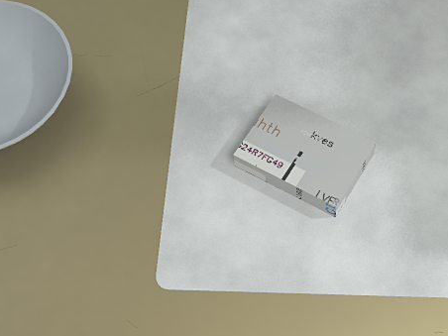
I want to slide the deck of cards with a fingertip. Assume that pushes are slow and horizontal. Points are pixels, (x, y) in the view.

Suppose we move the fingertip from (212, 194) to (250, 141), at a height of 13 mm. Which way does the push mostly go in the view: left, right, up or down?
up

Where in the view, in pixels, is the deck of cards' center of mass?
(304, 154)

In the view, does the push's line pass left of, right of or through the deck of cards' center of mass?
Left of it

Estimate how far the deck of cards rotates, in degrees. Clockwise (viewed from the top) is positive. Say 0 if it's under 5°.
29
